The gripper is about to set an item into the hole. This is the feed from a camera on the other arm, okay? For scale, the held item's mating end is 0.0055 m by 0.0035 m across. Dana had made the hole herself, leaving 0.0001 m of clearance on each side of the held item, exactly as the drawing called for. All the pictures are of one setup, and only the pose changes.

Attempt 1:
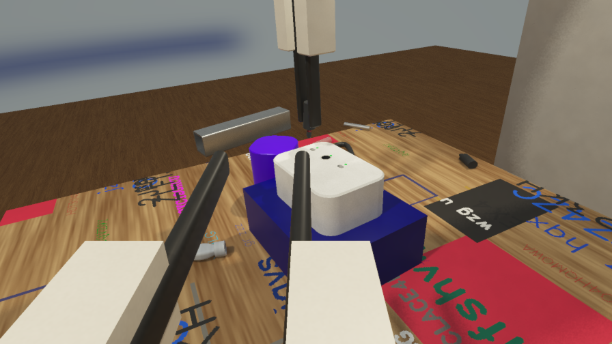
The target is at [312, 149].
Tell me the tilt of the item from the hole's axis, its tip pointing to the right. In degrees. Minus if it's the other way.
-5
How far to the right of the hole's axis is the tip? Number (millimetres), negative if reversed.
-2.5
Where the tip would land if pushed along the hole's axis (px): [309, 148]

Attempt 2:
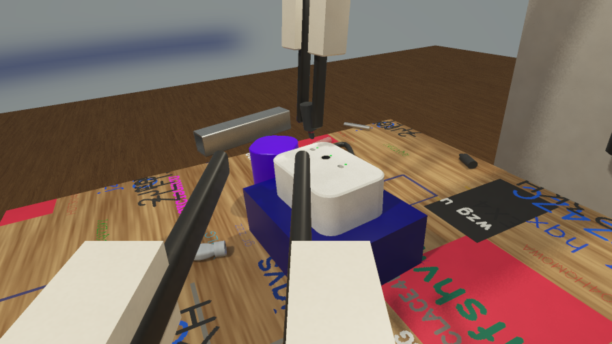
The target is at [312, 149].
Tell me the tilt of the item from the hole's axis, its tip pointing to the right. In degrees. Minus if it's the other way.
+6
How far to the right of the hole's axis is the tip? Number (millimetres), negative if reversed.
0.0
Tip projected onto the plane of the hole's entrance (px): [312, 149]

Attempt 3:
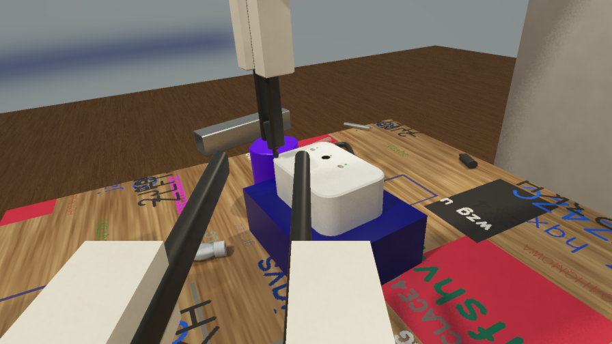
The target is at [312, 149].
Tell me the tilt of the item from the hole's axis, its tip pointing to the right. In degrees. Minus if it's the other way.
+4
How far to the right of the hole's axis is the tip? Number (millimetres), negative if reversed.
-29.2
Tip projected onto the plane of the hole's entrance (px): [276, 158]

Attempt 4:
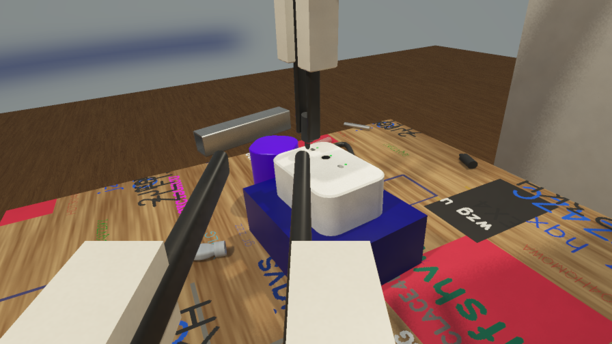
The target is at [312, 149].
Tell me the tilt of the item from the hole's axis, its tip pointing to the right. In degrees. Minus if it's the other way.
-4
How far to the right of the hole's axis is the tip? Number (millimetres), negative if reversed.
-4.1
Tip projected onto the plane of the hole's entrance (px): [307, 151]

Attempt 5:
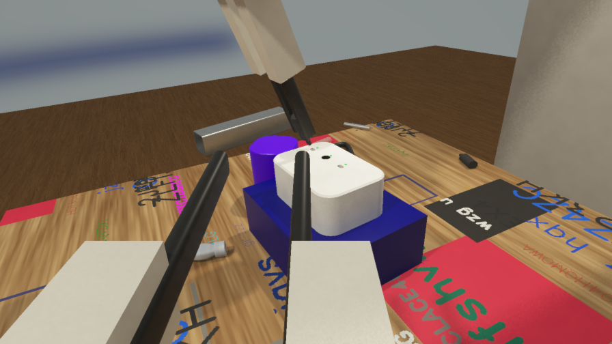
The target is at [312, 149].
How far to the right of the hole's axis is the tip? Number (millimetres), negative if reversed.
-2.2
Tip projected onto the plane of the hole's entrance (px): [309, 148]

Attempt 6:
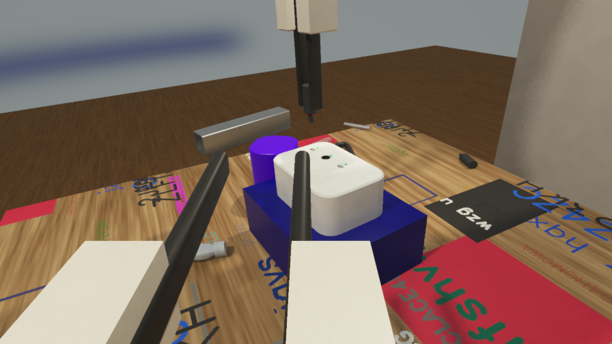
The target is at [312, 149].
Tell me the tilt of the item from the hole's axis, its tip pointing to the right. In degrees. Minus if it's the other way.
0
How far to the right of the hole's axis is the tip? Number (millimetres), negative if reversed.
0.0
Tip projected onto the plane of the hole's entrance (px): [312, 149]

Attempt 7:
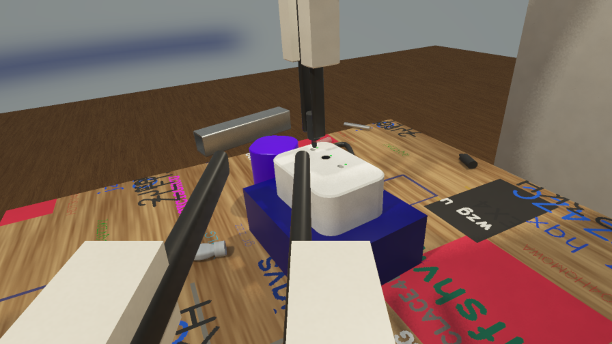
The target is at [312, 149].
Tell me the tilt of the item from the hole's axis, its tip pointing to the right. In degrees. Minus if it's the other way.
0
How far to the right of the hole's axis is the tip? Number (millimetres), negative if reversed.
+1.5
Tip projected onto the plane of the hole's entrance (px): [314, 150]
